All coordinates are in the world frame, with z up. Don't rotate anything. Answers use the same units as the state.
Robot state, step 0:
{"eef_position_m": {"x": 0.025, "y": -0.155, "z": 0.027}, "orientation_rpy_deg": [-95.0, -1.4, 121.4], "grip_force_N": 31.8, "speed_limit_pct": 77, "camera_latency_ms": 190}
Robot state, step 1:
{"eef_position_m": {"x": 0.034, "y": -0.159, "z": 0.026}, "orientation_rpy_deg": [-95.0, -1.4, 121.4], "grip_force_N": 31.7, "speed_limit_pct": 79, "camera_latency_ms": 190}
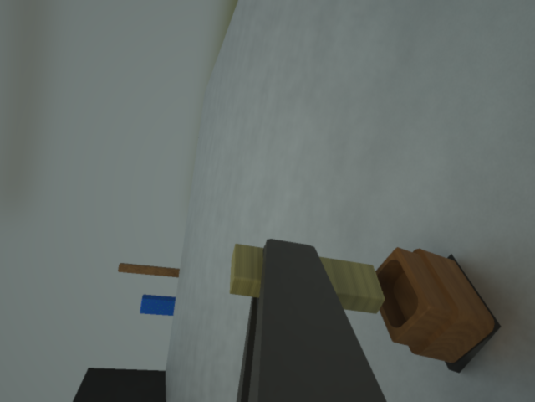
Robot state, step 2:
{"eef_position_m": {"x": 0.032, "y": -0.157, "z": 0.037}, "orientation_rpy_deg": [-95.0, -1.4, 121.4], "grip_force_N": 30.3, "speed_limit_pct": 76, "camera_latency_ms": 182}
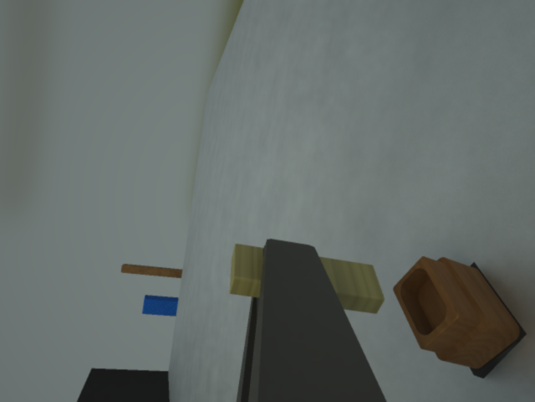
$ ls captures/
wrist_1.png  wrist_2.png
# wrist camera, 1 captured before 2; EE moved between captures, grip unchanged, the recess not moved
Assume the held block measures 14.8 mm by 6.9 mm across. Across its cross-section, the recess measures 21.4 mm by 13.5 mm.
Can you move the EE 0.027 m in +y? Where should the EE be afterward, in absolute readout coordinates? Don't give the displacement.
{"x": 0.032, "y": -0.130, "z": 0.037}
